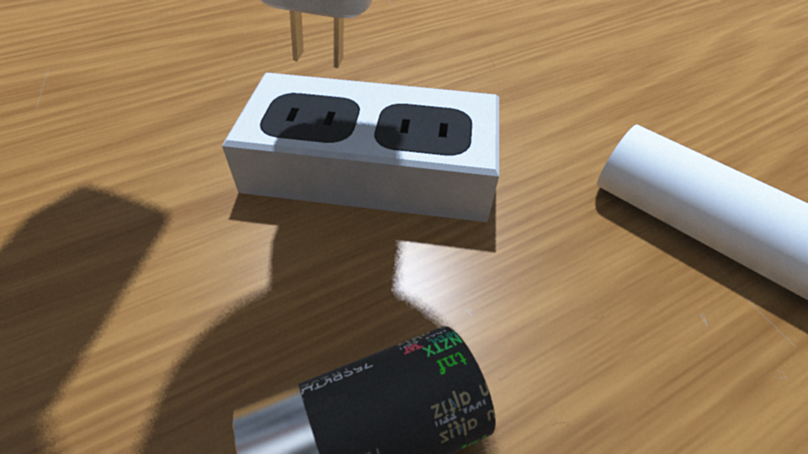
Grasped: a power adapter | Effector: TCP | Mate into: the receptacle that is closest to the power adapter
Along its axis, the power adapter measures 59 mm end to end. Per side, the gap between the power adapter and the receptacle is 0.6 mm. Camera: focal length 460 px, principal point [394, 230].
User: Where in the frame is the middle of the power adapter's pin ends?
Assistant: [318, 60]
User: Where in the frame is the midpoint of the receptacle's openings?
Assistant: [310, 116]
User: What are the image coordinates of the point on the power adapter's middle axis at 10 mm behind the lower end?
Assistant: [317, 28]
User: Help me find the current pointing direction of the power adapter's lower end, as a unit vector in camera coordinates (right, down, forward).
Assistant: [-0.10, 0.69, 0.72]
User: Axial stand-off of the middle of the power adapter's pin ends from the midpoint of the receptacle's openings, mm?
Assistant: 18 mm
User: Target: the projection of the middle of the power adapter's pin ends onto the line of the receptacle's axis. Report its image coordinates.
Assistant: [303, 66]
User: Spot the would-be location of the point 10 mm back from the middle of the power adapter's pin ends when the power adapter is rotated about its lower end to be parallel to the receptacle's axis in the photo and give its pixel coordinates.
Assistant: [314, 28]
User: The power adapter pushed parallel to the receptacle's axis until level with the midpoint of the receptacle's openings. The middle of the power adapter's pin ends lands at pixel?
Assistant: [324, 110]
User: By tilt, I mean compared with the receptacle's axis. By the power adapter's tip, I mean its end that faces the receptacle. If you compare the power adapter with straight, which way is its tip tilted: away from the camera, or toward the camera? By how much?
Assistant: Toward the camera, 3 degrees
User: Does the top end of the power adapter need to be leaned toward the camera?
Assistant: Yes
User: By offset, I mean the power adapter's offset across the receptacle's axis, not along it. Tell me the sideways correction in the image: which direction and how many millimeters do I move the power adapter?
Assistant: Left, 5 mm
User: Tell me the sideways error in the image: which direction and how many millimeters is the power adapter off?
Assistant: Right, 5 mm
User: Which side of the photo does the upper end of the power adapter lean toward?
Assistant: The right.
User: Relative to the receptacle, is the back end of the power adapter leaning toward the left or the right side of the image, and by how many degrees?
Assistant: Toward the right side, 5 degrees
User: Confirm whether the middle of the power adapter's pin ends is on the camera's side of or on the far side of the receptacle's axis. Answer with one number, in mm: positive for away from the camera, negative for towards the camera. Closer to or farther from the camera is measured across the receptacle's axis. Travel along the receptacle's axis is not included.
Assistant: +3
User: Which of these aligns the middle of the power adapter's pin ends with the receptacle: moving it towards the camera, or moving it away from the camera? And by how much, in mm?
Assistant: 3 mm towards
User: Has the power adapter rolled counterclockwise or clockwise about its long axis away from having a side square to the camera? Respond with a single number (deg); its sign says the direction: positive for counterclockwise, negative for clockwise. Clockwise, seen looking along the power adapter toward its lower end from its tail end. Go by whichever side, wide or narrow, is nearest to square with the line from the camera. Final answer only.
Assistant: -16
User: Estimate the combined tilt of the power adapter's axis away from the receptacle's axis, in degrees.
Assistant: 6
